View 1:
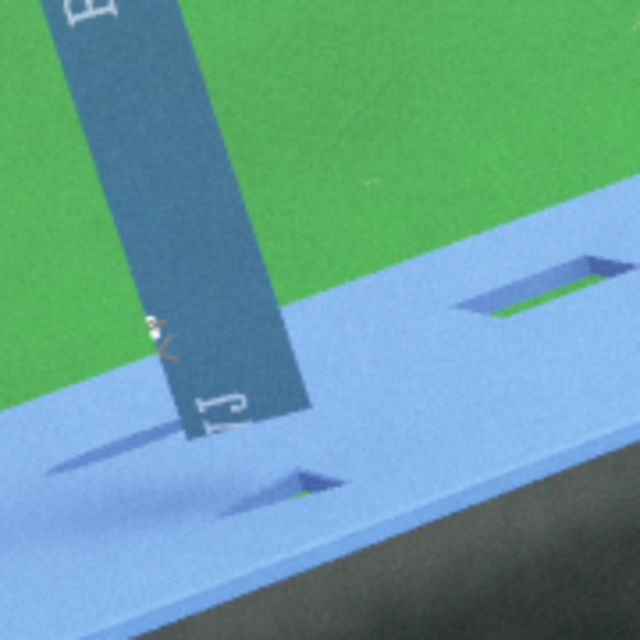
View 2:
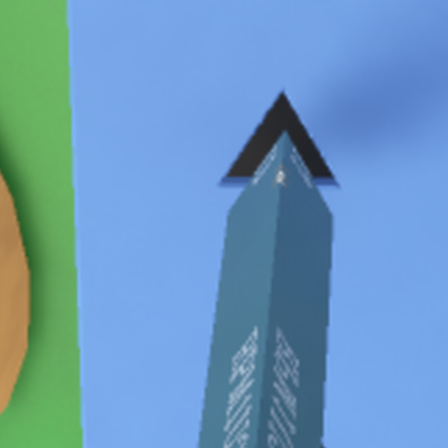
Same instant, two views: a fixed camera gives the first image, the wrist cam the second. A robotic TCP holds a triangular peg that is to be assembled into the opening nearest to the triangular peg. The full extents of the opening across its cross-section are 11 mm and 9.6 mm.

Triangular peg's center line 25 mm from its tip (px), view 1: (148, 89)
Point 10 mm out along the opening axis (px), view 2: (279, 208)
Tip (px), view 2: (282, 186)
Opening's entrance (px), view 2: (280, 154)

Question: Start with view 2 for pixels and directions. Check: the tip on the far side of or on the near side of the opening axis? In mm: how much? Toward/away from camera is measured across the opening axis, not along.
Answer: 0.0 mm
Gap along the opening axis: 6.0 mm

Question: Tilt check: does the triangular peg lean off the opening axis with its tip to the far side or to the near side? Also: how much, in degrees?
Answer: Far side, 1 degree
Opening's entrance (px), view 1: (282, 491)
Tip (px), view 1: (256, 413)

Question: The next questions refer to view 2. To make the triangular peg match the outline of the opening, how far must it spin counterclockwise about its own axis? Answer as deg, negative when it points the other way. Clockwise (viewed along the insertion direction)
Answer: 1
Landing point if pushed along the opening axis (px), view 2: (283, 155)
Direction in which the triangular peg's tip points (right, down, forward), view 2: [0.10, -0.60, 0.80]
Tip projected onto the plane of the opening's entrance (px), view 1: (281, 490)
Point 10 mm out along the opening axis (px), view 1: (240, 361)

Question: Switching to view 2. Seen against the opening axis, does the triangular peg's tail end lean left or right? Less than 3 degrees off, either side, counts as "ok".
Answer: ok

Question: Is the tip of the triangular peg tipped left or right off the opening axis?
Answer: Right
